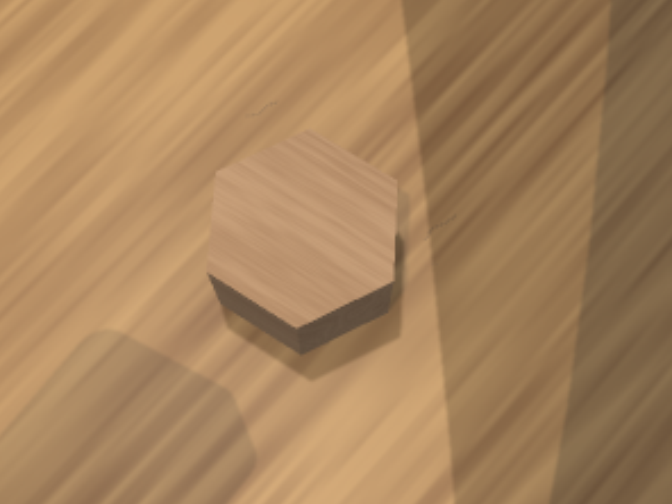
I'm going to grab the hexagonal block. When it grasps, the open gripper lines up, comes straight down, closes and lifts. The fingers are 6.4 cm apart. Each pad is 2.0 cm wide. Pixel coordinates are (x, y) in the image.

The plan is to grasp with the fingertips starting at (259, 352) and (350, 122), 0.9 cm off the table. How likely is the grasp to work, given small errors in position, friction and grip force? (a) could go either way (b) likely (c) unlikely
b
